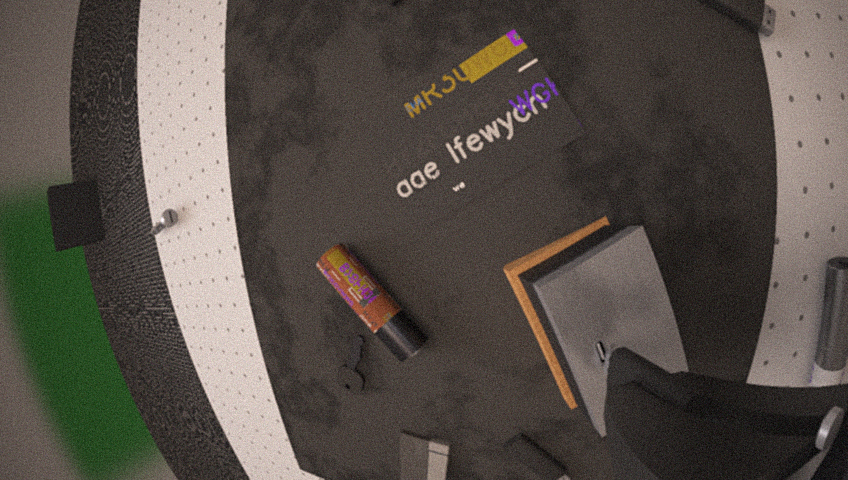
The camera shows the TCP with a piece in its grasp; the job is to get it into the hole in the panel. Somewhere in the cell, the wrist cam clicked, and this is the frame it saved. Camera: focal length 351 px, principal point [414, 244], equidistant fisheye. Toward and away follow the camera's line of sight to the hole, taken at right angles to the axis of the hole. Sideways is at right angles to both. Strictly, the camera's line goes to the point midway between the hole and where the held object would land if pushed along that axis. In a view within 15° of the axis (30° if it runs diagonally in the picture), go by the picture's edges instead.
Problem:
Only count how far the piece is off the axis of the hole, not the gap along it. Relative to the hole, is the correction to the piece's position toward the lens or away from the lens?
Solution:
Toward the lens

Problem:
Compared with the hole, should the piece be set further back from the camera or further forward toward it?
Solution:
Further forward

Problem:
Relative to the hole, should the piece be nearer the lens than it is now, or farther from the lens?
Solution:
Nearer

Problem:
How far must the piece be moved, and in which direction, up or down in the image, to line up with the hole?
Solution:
1.1 mm up

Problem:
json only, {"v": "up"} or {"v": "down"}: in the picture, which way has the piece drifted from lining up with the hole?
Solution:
{"v": "down"}

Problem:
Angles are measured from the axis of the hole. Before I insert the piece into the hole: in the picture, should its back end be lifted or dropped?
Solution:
Dropped

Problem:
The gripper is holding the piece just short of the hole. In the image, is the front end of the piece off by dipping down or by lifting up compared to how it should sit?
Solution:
down

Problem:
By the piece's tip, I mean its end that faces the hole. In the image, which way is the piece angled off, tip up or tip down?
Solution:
Tip down

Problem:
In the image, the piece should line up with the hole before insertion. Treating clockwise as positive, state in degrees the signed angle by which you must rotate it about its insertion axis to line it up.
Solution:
-27.6°

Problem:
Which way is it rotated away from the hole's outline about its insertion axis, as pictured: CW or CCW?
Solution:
CW

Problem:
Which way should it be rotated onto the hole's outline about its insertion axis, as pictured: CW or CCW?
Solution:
CCW

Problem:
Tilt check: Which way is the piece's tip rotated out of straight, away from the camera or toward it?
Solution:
The tip is rotated 2.0° toward the camera.
